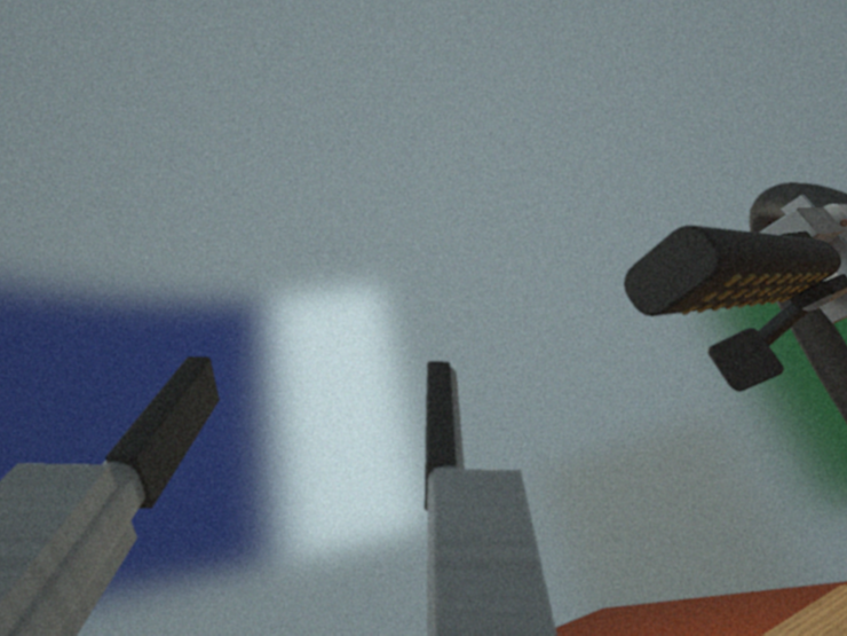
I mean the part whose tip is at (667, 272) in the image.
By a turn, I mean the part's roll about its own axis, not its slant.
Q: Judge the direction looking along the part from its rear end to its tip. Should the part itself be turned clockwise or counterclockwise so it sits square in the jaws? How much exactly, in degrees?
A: Counterclockwise, 3°
